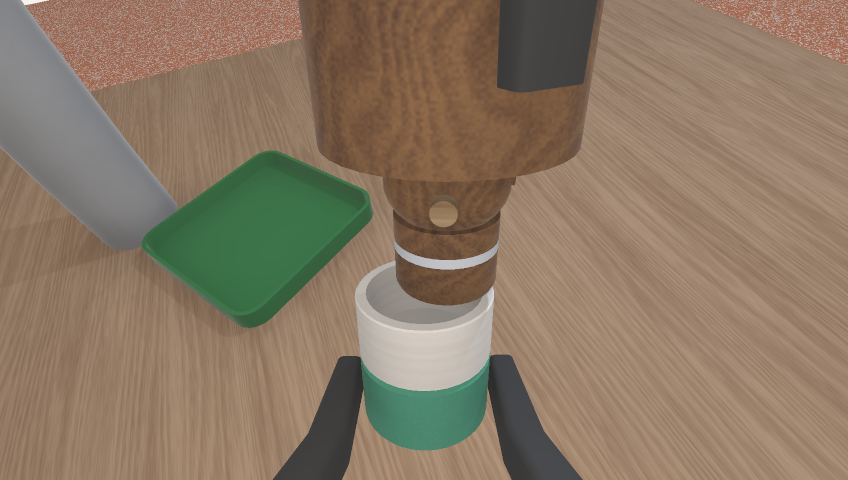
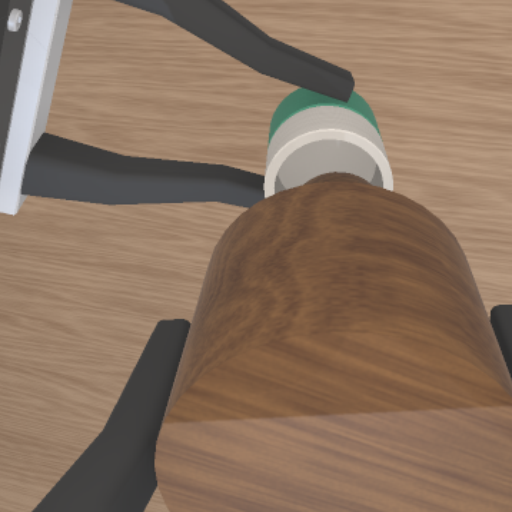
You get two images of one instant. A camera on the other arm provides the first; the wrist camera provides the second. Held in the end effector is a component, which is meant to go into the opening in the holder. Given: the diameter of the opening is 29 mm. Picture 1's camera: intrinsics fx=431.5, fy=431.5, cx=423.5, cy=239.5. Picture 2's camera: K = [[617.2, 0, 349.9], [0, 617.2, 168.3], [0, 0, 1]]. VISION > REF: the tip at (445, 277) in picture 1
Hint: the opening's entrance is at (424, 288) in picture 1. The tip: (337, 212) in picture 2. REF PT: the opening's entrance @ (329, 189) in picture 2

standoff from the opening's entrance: 0.06 cm
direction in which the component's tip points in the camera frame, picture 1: [0.01, 0.88, 0.47]
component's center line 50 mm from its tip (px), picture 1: (448, 70)
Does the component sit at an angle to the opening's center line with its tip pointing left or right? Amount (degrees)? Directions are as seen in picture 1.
0 deg
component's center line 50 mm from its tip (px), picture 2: (342, 337)
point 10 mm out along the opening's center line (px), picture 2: (331, 208)
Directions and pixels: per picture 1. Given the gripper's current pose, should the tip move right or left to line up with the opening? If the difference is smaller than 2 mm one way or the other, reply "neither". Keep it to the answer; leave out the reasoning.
left
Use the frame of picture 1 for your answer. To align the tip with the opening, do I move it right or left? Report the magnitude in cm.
left, 0.54 cm
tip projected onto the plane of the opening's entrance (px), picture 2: (337, 211)
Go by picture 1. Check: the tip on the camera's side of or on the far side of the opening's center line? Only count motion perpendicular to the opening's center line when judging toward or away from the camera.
far side
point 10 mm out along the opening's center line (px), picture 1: (423, 253)
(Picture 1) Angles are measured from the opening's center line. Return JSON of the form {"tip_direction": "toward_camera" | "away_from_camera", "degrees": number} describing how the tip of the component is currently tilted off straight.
{"tip_direction": "away_from_camera", "degrees": 2}
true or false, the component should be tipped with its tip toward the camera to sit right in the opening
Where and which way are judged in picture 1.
true
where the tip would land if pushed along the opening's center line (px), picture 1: (445, 279)
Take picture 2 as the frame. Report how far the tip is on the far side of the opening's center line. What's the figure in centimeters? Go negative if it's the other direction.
0.69
